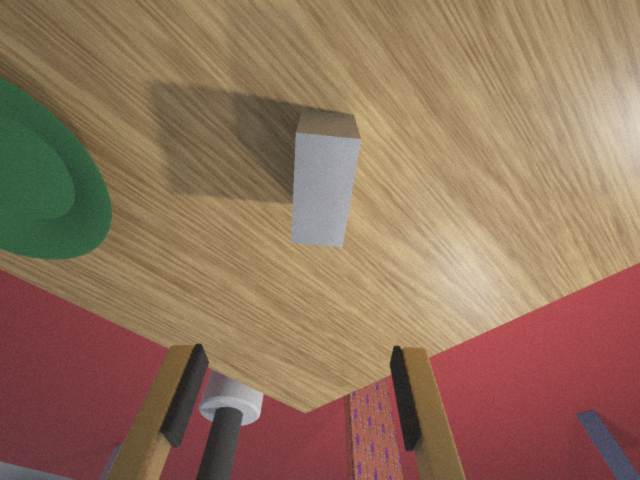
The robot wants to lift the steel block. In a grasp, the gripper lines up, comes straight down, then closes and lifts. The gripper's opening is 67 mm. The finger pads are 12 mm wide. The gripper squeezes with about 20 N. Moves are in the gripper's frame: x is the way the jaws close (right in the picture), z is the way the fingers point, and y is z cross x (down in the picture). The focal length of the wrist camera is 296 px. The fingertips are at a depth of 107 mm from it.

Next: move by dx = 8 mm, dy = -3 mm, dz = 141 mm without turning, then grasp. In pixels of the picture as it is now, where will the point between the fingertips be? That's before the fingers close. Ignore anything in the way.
[323, 179]

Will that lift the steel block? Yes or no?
Yes
